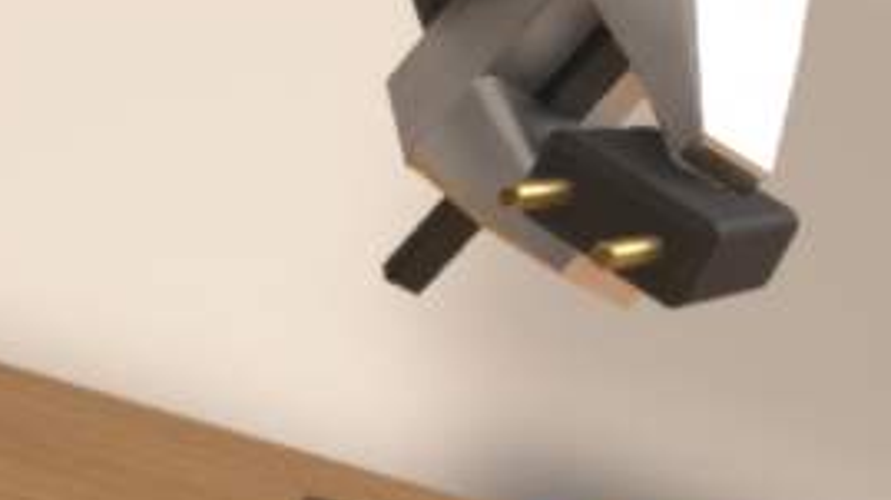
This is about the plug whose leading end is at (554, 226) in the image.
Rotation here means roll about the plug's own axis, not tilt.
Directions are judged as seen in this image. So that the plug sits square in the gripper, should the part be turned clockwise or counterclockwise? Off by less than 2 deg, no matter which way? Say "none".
clockwise
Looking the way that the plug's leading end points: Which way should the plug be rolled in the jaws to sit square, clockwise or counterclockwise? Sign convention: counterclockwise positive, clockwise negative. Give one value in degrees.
+19
